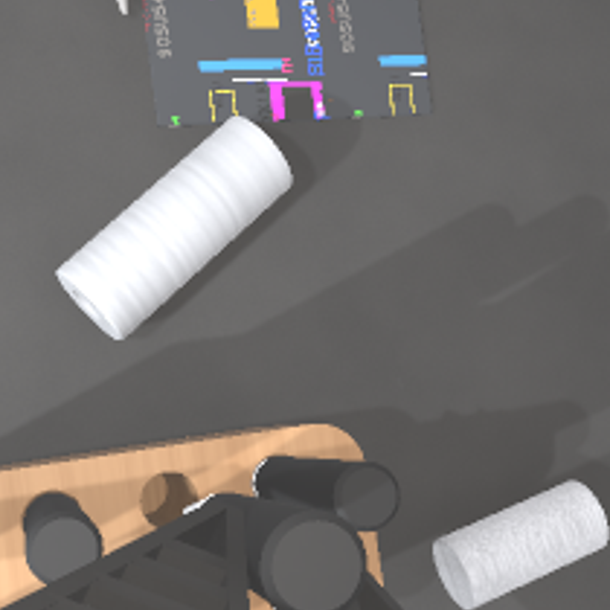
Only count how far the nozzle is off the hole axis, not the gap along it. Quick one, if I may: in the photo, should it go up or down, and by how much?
Up, 2.0 mm
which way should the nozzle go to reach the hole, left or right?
left
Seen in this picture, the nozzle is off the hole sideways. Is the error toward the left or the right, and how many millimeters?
Toward the right, 2.9 mm
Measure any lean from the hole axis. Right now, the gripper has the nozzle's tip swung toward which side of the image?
Right
